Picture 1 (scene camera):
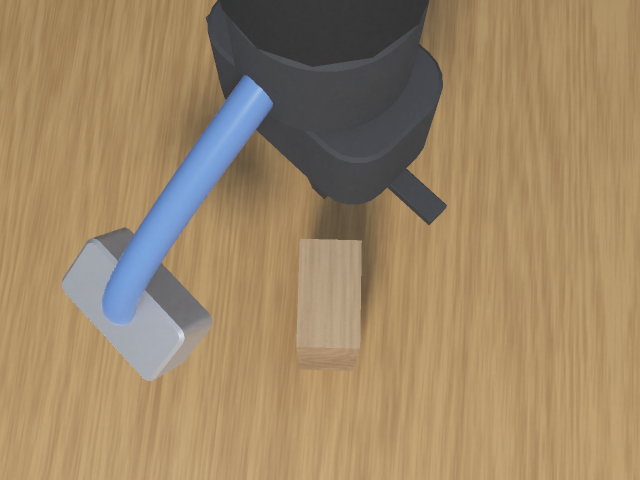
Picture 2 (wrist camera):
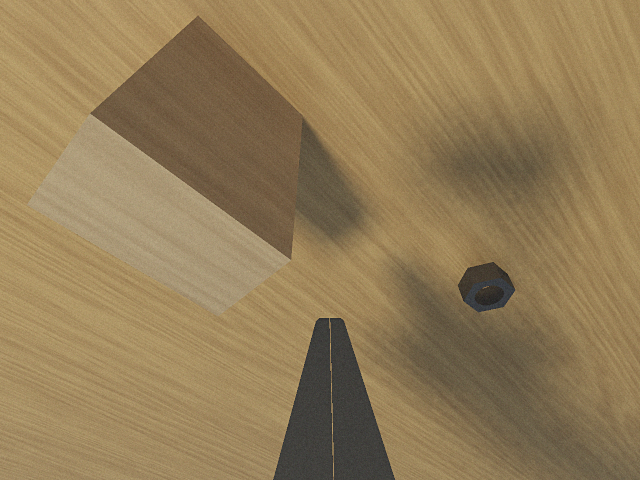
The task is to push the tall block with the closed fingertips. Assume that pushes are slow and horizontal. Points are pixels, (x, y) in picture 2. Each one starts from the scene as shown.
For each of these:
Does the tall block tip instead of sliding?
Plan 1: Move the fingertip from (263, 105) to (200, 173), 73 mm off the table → Yes
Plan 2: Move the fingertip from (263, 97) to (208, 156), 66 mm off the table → Yes
